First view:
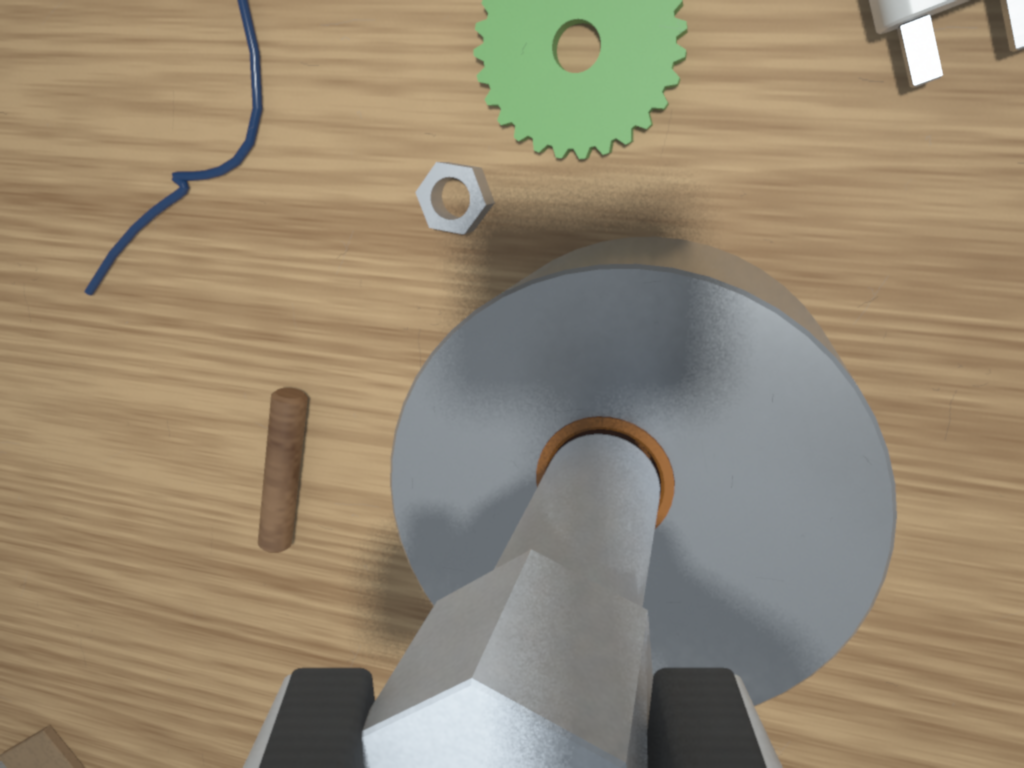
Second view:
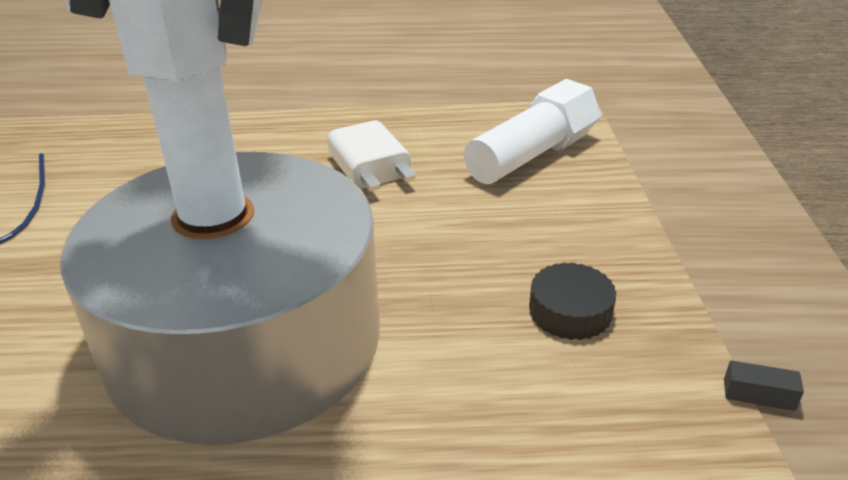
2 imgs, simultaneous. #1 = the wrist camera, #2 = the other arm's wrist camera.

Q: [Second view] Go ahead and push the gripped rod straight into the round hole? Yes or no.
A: Yes. It's lined up and straight, so push it straight in.
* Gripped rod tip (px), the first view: x=602, y=487
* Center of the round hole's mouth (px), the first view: x=603, y=483
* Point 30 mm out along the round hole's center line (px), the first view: x=583, y=544
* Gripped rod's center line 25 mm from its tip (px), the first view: x=585, y=538
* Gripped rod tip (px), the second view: x=211, y=207
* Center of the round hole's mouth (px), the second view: x=212, y=213
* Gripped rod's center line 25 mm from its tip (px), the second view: x=199, y=153
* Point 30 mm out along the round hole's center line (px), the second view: x=198, y=149
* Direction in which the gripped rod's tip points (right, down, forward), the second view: [0.01, 0.80, 0.60]
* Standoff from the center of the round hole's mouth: 2.9 mm
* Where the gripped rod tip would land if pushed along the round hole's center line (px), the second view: x=212, y=212
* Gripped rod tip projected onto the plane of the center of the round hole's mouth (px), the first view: x=603, y=482
